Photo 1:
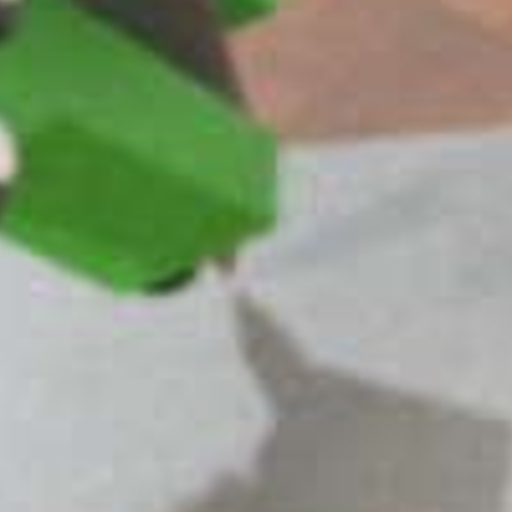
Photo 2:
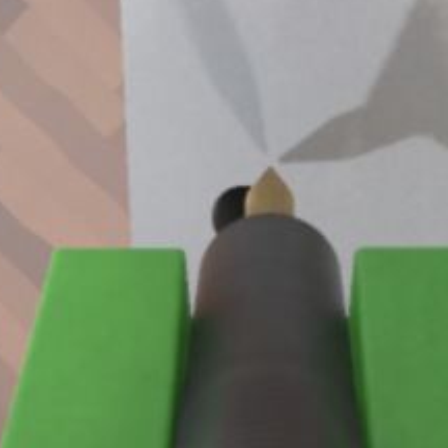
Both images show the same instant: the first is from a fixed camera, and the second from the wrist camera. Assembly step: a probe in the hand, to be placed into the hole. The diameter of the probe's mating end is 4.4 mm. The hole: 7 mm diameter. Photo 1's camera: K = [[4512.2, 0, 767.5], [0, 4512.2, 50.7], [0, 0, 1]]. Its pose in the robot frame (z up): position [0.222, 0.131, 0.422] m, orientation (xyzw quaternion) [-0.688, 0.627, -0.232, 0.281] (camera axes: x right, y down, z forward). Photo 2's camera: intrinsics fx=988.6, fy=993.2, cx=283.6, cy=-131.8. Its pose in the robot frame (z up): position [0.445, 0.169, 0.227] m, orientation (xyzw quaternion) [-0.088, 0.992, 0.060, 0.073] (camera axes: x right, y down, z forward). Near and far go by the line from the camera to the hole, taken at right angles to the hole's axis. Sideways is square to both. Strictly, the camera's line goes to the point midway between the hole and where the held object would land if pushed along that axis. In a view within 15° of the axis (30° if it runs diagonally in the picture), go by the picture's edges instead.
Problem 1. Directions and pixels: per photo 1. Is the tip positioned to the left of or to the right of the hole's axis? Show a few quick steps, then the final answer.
Tip at (228, 275), hole at (162, 264)
Gap along the axis ≈ 1.2 mm
Pushed straight in, it lands at (230, 284)
Its miss has a component of 63.5 px to the right
Scale that way ≈ 12.16 px/mm
Offset = 63.5 / 12.16 = 5.2 mm
So: Right

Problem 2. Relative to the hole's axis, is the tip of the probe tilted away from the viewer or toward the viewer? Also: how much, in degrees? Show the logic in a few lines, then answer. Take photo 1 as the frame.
If it were straight, the probe would be seen about 41° from end-on
It's seen about 32° from end-on
Its back end leans 41 - 32 = 9° toward the viewer, so its tip points away from the viewer
So: 9 degrees away

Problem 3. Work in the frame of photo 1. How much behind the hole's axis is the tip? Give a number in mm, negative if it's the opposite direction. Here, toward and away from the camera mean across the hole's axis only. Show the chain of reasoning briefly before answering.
Photo 1: tip at (228, 275), hole at (162, 264)
Photo 2: tip at (270, 169), hole at (245, 219)
Let g be the gap along the axis, d the offset away from photo 1's camera, and s the offset to the right in photo 1
s ≈ 5.2 mm
In photo 1 it looks -2.0 mm out along the axis: 0.66 g + 0.75 d - 0.01 s = -2.0
In photo 2 it looks 0.3 mm across the axis (right is positive): -0.85 d - 0.53 s = 0.3
Solving: g = 1.1 mm, d = -3.6 mm
So: -3.6

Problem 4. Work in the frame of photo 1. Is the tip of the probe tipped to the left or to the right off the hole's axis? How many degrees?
4 degrees right
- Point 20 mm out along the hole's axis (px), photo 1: (129, 103)
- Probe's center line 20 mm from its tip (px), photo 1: (186, 148)
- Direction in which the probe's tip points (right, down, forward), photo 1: [0.07, 0.54, 0.84]
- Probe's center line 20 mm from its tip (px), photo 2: (269, 287)
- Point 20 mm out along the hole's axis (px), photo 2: (196, 334)
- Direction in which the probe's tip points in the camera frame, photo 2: [-0.01, -0.15, 0.99]
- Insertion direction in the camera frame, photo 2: [0.15, -0.11, 0.98]
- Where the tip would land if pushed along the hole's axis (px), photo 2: (272, 164)
